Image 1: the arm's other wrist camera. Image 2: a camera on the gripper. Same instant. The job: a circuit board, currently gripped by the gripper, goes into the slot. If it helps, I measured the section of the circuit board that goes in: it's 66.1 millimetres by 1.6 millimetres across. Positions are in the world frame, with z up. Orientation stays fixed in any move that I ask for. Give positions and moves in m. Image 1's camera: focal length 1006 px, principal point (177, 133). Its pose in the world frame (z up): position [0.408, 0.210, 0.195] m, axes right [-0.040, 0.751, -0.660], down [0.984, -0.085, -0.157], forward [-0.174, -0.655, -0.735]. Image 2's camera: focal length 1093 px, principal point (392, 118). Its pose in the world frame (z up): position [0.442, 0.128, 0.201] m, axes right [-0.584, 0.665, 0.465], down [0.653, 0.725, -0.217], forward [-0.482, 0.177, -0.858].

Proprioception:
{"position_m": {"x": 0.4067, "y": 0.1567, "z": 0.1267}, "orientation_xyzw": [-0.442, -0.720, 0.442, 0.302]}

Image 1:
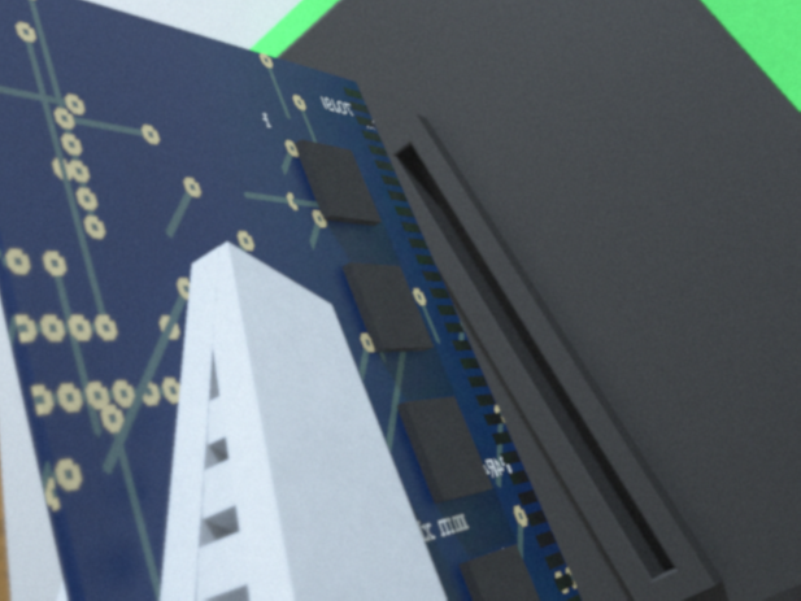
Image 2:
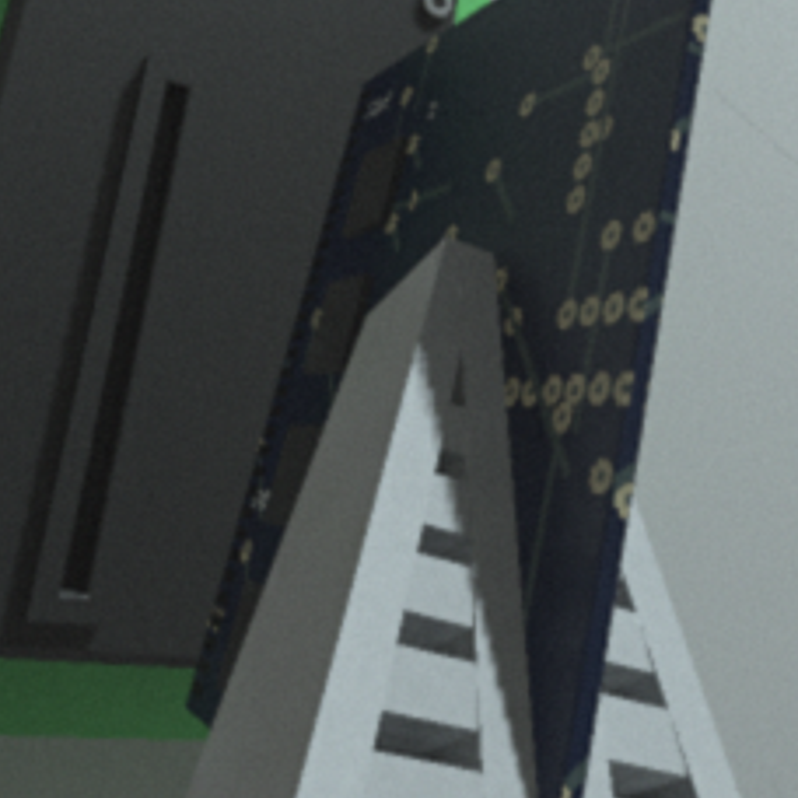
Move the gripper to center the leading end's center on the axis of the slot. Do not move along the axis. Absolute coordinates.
{"x": 0.4066, "y": 0.1468, "z": 0.1267}
